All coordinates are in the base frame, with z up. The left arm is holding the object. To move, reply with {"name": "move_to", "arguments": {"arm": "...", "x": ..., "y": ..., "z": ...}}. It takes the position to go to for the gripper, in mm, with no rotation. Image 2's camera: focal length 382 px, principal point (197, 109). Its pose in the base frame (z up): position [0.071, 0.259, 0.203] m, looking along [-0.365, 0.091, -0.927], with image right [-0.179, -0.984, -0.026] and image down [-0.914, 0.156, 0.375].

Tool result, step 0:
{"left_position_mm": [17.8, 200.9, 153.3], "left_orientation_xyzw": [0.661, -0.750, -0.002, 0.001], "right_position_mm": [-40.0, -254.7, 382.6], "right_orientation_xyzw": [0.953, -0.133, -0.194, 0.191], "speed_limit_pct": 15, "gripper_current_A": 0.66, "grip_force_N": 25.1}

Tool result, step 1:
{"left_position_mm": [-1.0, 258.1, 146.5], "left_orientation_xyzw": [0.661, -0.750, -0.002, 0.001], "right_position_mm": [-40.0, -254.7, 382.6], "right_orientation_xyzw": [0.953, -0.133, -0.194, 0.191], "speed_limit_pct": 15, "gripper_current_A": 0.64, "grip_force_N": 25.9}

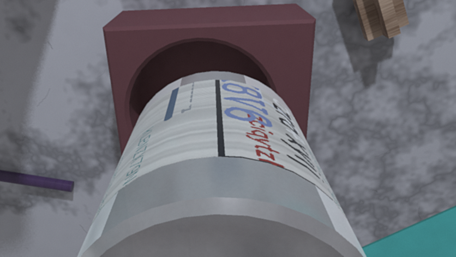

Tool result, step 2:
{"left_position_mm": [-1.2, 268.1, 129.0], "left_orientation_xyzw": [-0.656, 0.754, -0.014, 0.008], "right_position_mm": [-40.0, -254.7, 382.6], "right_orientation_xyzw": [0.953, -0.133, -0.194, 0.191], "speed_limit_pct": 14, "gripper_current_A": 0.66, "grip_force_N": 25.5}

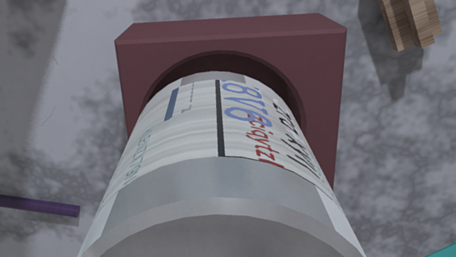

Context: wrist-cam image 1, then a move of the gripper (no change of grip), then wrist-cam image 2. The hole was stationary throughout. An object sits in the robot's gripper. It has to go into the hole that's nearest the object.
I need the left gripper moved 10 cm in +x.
{"name": "move_to", "arguments": {"arm": "left", "x": 98.8, "y": 268.1, "z": 129.0}}
